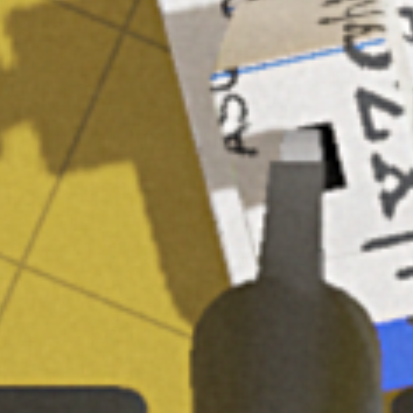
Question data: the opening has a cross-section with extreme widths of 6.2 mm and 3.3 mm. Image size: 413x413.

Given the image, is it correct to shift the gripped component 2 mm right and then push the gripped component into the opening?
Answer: Not yet. Twist the gripped component 13° counterclockwise, as seen from its tail end. Then make that move, and slide it straight in.

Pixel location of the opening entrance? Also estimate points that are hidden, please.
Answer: (321, 158)

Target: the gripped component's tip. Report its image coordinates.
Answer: (302, 162)

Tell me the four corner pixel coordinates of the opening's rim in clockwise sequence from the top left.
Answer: (293, 127), (332, 119), (349, 188), (310, 196)

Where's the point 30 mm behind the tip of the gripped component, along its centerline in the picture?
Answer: (290, 332)

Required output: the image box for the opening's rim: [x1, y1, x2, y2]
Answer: [293, 119, 349, 196]

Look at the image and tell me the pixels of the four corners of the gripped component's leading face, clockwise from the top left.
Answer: (283, 128), (320, 128), (321, 196), (284, 196)

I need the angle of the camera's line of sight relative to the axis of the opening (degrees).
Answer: 20°

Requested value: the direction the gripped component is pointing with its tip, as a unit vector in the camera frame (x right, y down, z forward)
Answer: [0.00, -0.22, 0.97]

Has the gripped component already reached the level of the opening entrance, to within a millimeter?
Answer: Yes

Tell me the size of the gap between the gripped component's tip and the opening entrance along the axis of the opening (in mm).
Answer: 1 mm

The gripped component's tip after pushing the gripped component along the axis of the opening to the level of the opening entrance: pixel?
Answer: (302, 159)

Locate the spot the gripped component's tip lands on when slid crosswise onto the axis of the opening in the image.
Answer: (321, 161)

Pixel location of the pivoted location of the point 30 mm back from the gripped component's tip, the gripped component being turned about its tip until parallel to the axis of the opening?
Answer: (278, 321)
